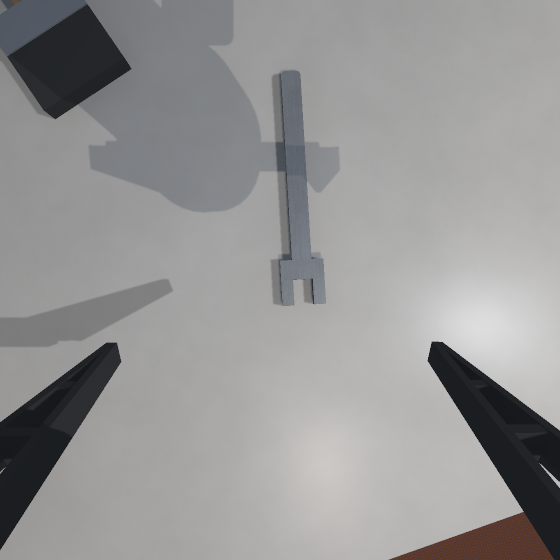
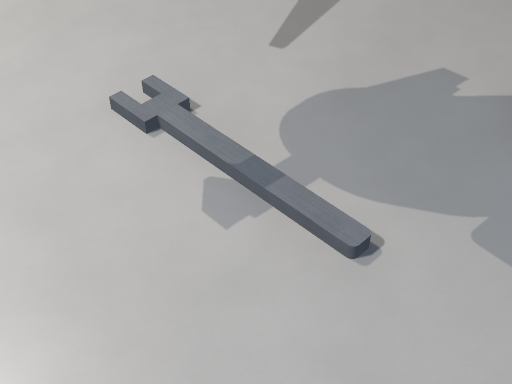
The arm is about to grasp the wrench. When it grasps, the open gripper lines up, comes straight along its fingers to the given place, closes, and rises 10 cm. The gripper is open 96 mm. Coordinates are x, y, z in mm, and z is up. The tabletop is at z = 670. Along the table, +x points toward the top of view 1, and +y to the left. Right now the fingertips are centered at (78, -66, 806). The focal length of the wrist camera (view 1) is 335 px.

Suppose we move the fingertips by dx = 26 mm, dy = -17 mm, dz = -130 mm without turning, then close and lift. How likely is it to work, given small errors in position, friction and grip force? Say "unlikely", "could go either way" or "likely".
likely

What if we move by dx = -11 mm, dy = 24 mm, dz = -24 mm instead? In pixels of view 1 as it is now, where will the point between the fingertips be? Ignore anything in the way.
(212, 370)

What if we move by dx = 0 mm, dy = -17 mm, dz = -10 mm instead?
(325, 346)

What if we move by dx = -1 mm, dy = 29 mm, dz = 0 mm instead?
(181, 354)

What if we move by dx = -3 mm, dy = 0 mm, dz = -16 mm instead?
(275, 352)

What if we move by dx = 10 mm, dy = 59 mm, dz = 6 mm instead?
(70, 320)

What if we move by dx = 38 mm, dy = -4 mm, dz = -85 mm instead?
(283, 255)

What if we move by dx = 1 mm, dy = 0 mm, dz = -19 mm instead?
(275, 338)

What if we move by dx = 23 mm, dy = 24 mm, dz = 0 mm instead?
(196, 276)
